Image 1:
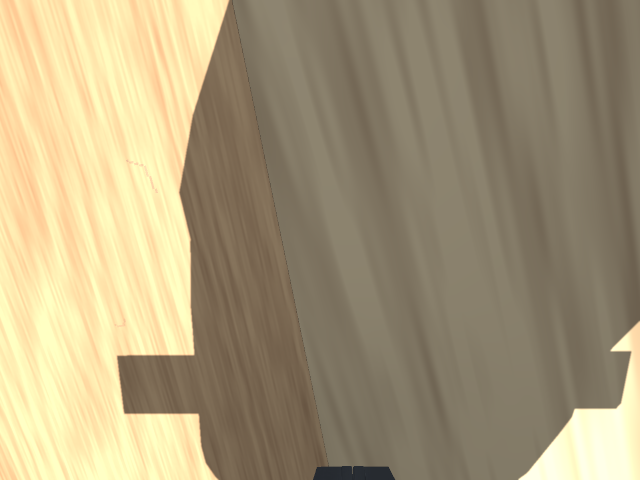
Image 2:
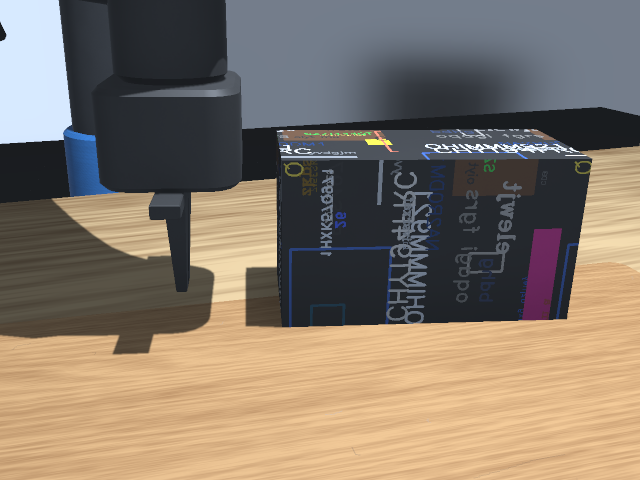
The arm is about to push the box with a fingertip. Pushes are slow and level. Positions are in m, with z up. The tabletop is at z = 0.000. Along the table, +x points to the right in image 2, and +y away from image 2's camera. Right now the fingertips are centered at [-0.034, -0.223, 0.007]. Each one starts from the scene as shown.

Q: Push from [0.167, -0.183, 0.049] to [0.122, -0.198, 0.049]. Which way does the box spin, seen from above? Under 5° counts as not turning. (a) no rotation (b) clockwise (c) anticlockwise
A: a

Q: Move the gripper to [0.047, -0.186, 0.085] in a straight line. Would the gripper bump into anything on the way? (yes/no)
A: yes

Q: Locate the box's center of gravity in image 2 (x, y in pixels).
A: [417, 222]

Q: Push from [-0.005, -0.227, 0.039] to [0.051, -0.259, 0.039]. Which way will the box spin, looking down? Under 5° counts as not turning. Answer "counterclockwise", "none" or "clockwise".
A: counterclockwise

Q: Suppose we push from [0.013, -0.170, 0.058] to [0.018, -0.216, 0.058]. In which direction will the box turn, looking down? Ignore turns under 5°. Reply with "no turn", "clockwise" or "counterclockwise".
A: counterclockwise

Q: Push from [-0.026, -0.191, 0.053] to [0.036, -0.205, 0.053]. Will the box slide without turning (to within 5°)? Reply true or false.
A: true

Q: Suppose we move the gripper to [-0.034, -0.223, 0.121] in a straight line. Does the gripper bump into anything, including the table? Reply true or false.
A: false
